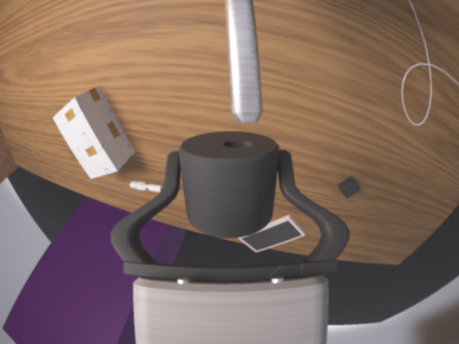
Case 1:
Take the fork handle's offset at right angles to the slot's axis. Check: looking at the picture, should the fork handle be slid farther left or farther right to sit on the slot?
Farther left
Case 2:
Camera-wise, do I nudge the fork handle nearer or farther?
farther
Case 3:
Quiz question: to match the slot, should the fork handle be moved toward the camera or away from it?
Away from it
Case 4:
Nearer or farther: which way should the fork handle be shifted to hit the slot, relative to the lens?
Farther
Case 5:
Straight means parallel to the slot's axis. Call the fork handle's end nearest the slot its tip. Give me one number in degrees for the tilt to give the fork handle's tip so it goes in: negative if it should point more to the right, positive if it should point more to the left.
+3°
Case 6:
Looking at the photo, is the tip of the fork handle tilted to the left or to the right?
To the right.
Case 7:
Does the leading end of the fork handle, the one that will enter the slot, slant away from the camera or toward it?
toward
